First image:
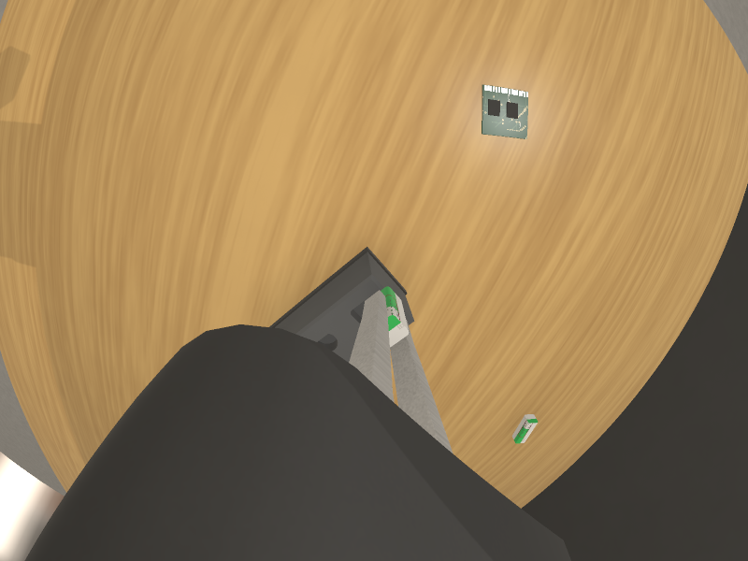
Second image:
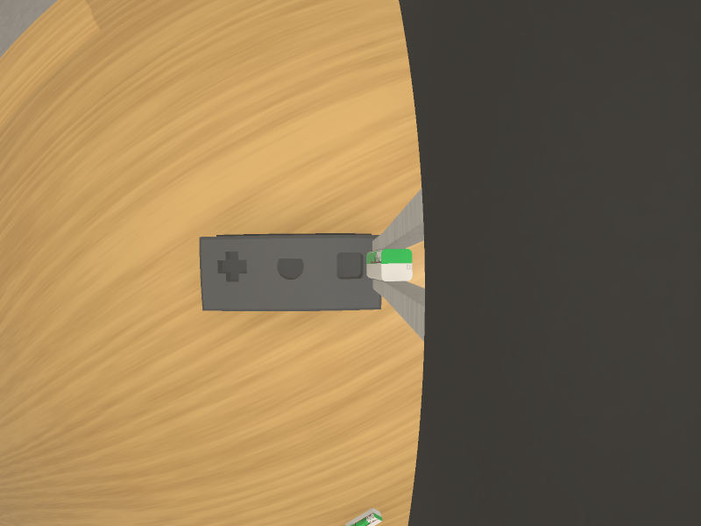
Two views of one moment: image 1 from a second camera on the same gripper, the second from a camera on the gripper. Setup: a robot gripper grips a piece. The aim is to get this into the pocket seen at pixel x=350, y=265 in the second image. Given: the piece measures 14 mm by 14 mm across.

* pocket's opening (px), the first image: [365, 313]
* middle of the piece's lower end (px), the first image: [386, 300]
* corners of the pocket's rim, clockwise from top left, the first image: [348, 312], [367, 298], [383, 314], [364, 327]
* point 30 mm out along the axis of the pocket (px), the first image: [369, 342]
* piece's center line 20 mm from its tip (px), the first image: [388, 316]
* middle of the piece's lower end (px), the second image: [379, 264]
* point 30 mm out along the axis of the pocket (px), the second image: [358, 271]
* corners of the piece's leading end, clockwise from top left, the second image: [366, 252], [391, 251], [391, 277], [366, 278]
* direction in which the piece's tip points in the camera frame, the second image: [-0.09, 0.00, 1.00]
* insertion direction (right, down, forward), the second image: [-0.09, -0.09, 0.99]
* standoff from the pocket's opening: 4.1 mm
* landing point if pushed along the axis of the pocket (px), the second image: [377, 264]
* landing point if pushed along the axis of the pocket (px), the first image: [385, 297]
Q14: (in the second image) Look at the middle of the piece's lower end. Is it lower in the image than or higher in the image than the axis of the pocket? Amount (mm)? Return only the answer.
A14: 0.7 mm higher
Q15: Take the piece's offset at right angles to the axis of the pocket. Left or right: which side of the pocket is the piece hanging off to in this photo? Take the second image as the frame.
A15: right
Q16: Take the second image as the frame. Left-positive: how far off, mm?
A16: -15.5 mm
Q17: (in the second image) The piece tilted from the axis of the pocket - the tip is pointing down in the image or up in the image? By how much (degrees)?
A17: 5.0° down
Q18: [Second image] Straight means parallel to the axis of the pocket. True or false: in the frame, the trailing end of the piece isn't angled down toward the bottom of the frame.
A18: True
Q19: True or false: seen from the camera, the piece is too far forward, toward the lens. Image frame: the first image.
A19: True
